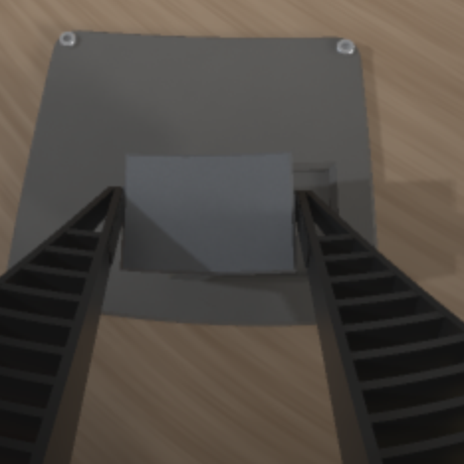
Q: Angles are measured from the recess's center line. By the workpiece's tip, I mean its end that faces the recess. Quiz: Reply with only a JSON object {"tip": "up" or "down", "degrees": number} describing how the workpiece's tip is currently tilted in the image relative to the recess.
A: {"tip": "up", "degrees": 6}
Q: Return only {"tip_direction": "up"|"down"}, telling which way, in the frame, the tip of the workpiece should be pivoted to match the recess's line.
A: {"tip_direction": "down"}
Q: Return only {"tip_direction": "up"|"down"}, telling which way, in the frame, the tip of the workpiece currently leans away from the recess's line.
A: {"tip_direction": "up"}
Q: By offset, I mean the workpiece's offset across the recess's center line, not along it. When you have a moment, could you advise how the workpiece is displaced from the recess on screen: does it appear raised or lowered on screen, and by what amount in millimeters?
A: Lowered, 3 mm
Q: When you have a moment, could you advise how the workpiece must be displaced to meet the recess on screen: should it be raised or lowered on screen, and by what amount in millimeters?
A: Raised, 3 mm
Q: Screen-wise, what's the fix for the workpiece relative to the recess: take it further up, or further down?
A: Take it further up on the screen.
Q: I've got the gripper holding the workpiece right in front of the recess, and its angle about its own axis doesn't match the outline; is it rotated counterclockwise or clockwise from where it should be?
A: It's rotated 2° counterclockwise from where it should be.
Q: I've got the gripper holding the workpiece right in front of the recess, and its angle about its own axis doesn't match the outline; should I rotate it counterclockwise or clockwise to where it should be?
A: Rotate it 2° clockwise.
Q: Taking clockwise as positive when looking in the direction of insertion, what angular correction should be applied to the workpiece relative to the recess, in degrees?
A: 2°
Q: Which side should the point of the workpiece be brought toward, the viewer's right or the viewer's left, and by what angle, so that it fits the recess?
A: The viewer's left, 4°
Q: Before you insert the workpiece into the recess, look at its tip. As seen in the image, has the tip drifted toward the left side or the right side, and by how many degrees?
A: The right side, 4 degrees
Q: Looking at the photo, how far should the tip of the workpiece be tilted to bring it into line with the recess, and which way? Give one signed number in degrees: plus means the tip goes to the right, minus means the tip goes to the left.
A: -4°
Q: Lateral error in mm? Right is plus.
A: -11 mm
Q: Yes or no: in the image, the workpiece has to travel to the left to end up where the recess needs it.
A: No
